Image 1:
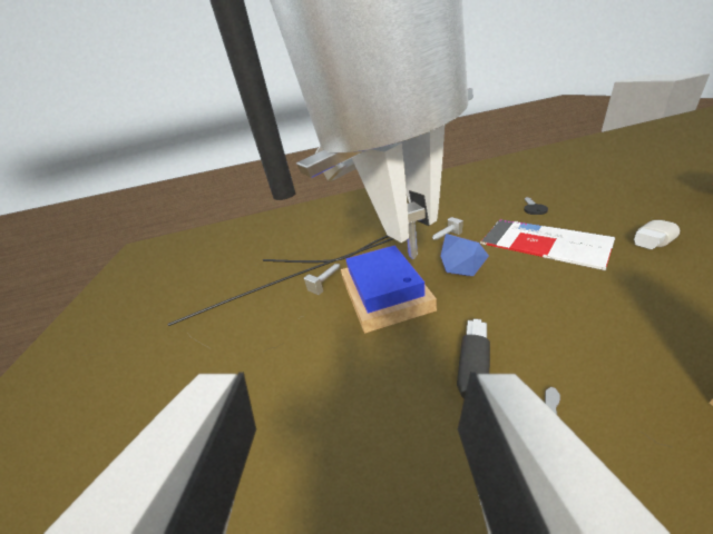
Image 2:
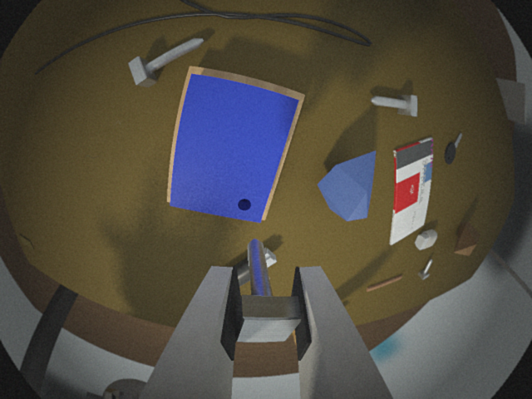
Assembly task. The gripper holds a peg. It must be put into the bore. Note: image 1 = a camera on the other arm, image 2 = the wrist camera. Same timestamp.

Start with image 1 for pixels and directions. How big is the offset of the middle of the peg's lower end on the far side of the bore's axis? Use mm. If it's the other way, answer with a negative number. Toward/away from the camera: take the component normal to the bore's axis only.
-2.8
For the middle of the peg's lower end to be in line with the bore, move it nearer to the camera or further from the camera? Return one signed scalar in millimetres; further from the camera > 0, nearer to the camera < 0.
2.8
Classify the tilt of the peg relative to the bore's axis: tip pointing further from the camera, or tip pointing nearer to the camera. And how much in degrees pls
0 deg
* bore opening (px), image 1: x=407, y=279
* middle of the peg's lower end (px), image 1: x=413, y=258
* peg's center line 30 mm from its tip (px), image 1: x=410, y=220
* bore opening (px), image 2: x=244, y=204
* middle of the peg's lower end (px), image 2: x=254, y=240
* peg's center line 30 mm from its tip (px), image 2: x=263, y=303
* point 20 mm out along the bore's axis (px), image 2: x=246, y=228
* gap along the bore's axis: 20.7 mm
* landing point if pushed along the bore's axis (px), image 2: x=250, y=214
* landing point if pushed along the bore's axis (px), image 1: x=415, y=281
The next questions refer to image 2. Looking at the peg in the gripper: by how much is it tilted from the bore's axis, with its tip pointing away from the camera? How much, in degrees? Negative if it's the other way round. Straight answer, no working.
1
